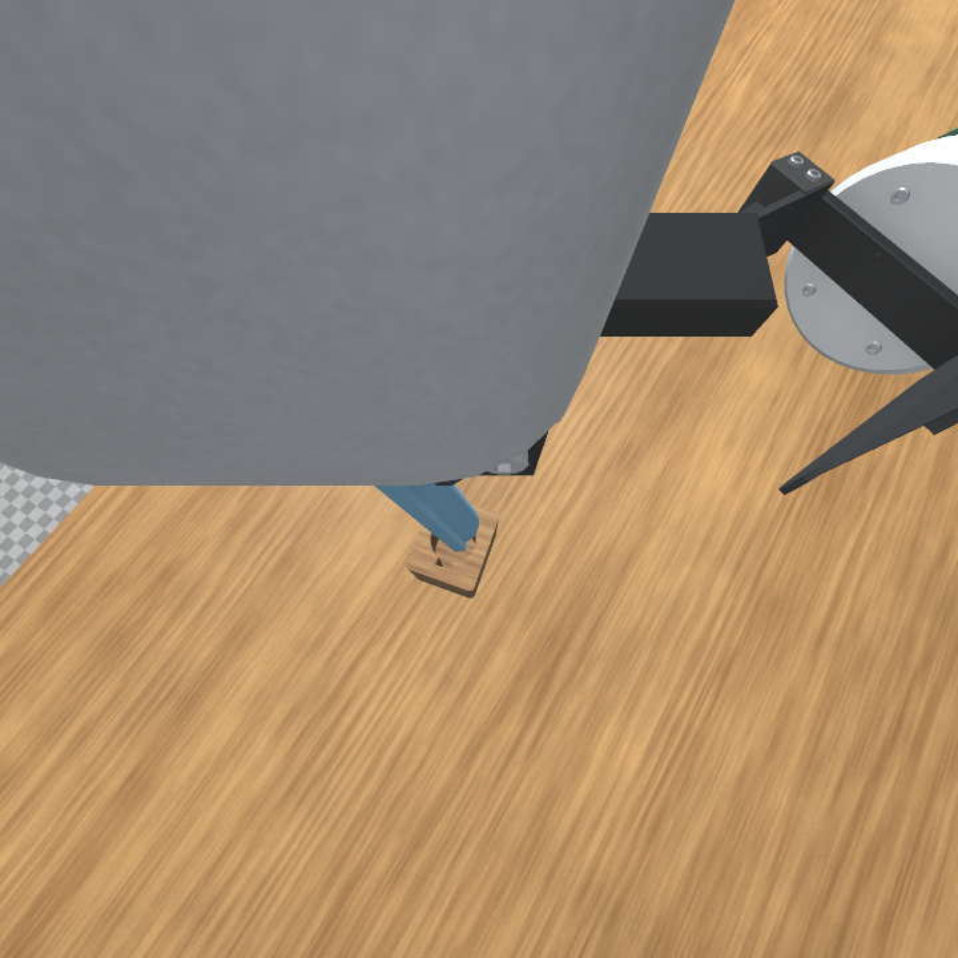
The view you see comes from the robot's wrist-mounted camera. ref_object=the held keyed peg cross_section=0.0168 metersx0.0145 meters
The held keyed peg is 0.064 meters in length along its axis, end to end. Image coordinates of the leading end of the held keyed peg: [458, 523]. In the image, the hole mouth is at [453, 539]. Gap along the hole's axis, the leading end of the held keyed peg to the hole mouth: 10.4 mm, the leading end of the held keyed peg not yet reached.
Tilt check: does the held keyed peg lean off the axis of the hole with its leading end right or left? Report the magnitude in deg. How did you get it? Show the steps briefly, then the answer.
Leading end at [458, 523]
30 mm back along its center line: [427, 491]
If it were straight, that would be at [453, 498]
The difference has a component of 27.1 px left
At about 3.63 px/mm, that's 27.1 / 3.63 = 7.5 mm
Its upper end leans asin(7.5 / 30) = 14° that way, so its leading end points right
So: 14° right
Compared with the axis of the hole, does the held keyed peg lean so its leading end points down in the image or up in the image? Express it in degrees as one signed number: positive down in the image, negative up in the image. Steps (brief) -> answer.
Leading end at [458, 523]
30 mm back along its center line: [427, 491]
If it were straight, that would be at [453, 498]
The difference has a component of 7.5 px up in the image
At about 3.47 px/mm, that's 7.5 / 3.47 = 2.2 mm
Its upper end leans asin(2.2 / 30) = 4° that way, so its leading end points down in the image
So: 4
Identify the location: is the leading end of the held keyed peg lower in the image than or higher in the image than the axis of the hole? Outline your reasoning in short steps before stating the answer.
Leading end at [458, 523], hole at [453, 539]
Gap along the axis ≈ 10.4 mm
Pushed straight in, it lands at [459, 530]
Its miss has a component of 9.3 px up in the image
Scale that way ≈ 2.78 px/mm
Offset = 9.3 / 2.78 = 3.3 mm
So: higher
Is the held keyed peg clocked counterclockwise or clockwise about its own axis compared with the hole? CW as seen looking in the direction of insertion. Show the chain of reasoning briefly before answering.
Across its leading end, its midline runs from [437, 527] to [479, 519]
Matched to the hole, that would run from [439, 518] to [477, 529]
So it's rolled about 26° counterclockwise
So: counterclockwise
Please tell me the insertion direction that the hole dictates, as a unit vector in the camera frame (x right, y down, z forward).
[0.00, 0.30, 0.95]
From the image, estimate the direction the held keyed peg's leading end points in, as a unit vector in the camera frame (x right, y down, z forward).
[0.25, 0.36, 0.90]
